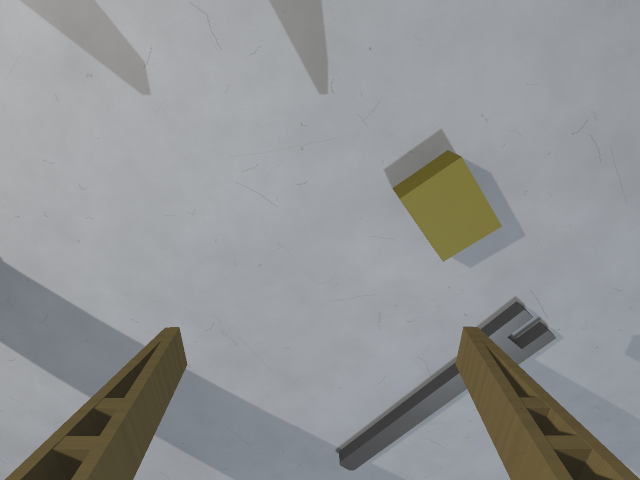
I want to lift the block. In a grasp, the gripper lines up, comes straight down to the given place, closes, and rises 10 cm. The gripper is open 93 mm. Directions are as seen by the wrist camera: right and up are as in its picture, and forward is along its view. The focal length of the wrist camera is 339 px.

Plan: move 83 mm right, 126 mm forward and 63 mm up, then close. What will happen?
It's held firmly, and lifts cleanly.

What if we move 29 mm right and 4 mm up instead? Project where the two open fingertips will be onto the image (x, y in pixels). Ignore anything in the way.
[270, 335] and [546, 334]

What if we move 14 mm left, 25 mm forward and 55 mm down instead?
[174, 461] and [400, 461]

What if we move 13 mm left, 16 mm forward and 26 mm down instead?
[166, 402] and [408, 401]

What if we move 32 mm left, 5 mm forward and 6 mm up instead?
[97, 323] and [361, 323]

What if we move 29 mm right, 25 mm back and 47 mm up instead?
[254, 197] and [606, 196]

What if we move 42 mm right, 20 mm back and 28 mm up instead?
[305, 268] and [639, 267]

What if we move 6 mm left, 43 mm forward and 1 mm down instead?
[208, 319] and [408, 318]

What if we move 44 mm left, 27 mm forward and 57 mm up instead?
[104, 189] and [326, 188]
